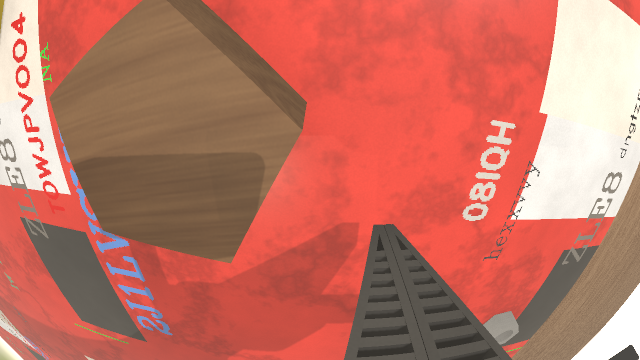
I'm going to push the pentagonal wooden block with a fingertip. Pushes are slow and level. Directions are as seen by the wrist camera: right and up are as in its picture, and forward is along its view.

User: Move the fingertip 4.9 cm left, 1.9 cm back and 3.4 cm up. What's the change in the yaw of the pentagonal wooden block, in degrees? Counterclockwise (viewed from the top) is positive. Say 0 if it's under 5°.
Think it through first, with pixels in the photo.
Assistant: The push goes from (381, 237) to (232, 139).
In the photo, it goes mostly left.
The center of mass is at (171, 135).
The push's line passes above the center of mass.
Pushing left, above the center of mass, turns it counterclockwise.
Answer: 15

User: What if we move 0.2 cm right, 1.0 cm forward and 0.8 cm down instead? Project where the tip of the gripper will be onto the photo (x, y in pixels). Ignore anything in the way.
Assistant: (381, 251)
